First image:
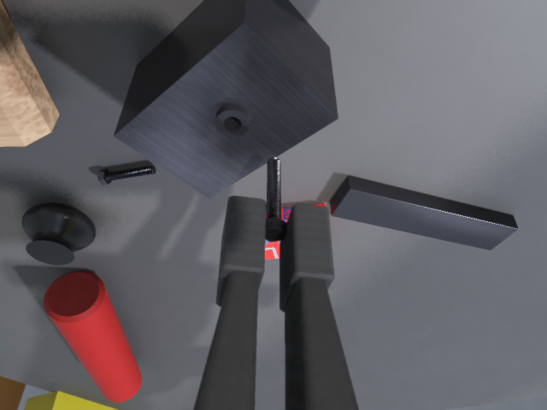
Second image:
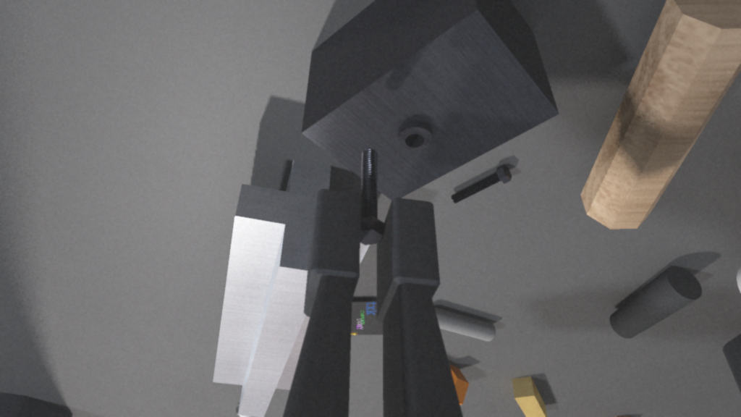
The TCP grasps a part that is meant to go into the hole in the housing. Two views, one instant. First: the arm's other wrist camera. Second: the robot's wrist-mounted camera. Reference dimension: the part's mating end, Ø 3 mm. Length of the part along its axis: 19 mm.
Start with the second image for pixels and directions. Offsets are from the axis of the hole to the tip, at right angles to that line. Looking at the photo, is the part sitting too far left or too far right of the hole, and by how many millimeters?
Too far left, 8.7 mm
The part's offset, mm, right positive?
-8.7 mm
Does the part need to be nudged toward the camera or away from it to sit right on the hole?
Away from it
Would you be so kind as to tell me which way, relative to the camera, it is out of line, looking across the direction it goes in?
Toward the camera
